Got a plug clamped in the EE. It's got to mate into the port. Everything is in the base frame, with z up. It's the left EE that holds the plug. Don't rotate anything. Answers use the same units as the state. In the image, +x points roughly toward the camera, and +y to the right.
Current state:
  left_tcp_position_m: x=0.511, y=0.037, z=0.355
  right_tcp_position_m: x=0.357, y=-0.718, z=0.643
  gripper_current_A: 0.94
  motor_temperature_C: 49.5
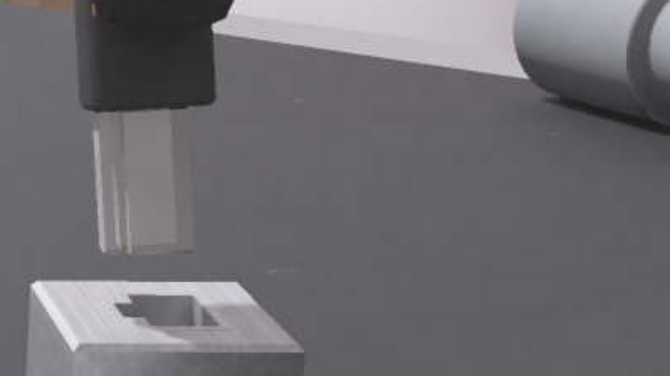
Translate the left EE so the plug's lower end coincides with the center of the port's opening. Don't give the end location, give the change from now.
x=0.000, y=0.002, z=-0.007

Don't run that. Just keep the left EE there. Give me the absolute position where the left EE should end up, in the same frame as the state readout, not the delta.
x=0.511, y=0.037, z=0.355
